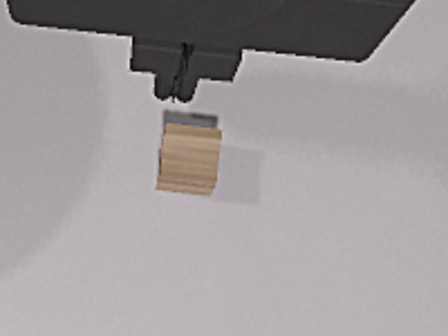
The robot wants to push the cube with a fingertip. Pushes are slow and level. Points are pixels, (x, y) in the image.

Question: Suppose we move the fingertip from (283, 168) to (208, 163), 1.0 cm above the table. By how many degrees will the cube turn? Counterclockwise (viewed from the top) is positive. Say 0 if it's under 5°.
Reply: 0
